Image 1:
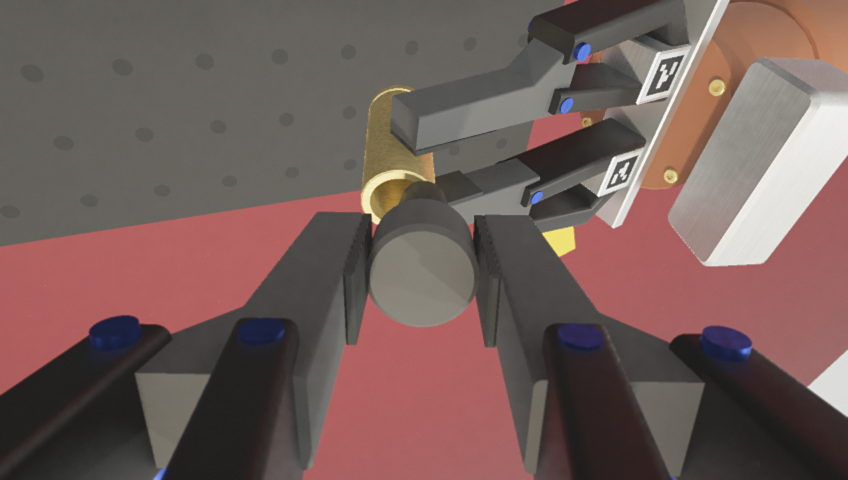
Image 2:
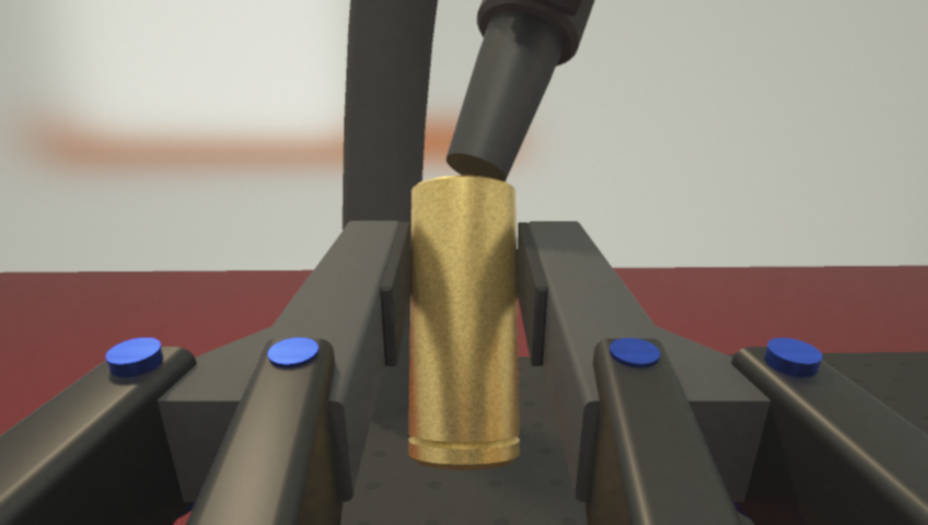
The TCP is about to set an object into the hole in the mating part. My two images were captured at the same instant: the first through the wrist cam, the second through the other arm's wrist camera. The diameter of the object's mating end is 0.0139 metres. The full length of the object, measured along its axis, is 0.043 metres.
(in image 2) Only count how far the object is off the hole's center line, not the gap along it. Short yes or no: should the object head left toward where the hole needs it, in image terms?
Yes
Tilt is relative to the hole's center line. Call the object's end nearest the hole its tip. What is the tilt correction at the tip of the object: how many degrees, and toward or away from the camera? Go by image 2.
5° away from the camera
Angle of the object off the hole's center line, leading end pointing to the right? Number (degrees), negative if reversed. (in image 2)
-20
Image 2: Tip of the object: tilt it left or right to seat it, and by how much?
Right by 20°
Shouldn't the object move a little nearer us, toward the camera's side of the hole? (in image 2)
No
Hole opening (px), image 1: [398, 202]
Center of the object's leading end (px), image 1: [423, 202]
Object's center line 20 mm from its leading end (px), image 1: [422, 231]
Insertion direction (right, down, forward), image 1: [-0.04, -0.67, 0.74]
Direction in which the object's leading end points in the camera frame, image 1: [0.00, -0.37, 0.93]
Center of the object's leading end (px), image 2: [475, 169]
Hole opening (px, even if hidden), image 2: [464, 190]
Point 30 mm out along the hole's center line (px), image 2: [464, 36]
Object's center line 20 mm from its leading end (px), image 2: [512, 71]
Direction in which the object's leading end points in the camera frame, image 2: [-0.34, 0.92, -0.21]
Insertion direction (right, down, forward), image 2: [0.00, 0.99, -0.14]
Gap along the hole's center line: 2.0 mm
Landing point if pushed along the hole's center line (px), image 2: [476, 180]
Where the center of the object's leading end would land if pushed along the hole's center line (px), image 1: [423, 197]
